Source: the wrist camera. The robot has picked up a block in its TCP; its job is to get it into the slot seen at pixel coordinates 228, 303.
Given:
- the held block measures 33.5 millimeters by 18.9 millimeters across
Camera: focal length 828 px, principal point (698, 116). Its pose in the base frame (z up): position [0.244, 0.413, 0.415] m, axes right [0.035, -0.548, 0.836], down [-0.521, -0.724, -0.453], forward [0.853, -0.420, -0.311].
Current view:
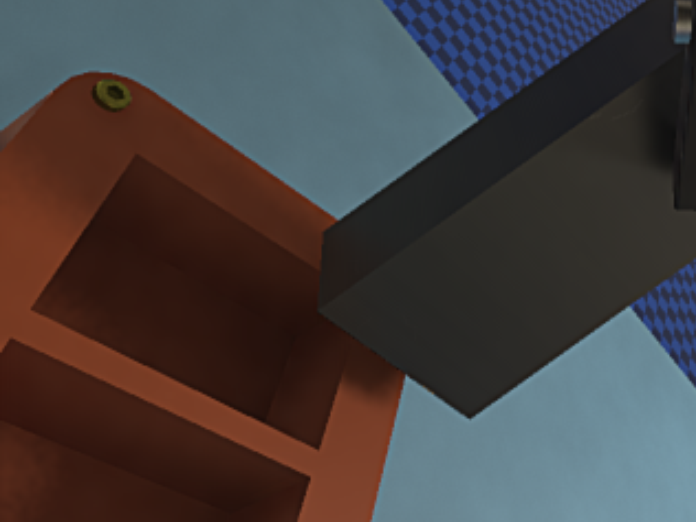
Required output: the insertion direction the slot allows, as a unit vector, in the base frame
[0.00, 0.00, -1.00]

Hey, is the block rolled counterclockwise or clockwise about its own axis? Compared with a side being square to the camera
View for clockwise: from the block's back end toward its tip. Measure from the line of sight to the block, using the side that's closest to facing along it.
counterclockwise

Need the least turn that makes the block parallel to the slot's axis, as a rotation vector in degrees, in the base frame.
[-1, -19, 0]

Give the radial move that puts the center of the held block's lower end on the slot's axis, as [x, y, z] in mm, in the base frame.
[-11.0, 22.1, 0.0]

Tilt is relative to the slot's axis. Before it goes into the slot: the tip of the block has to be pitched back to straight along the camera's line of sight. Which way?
Away from the lens

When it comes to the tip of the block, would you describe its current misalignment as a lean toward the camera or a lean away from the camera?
Toward

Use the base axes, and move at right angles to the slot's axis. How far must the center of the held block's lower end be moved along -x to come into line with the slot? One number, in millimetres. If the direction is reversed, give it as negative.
11.0

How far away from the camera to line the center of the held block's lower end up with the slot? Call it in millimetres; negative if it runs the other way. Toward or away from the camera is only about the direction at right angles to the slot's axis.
-19.6

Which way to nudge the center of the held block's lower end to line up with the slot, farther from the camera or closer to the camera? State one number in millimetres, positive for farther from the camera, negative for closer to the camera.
-19.6

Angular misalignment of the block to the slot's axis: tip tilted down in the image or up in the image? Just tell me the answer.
down

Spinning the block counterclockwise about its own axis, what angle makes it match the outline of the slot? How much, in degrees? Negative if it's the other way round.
0

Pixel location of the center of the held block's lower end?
(395, 328)

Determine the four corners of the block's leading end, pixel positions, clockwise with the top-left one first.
(322, 237), (455, 341), (465, 417), (317, 312)

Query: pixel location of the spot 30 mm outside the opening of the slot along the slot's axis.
(382, 214)

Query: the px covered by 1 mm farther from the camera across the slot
6.4

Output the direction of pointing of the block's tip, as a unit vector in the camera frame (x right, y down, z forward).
[-0.81, 0.58, 0.01]

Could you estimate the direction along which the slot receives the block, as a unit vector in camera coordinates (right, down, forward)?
[-0.84, 0.45, 0.31]

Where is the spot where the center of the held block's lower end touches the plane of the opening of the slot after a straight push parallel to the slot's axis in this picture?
(371, 341)

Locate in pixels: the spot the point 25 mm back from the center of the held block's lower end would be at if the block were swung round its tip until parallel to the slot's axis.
(514, 267)

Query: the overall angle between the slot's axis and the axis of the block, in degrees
19
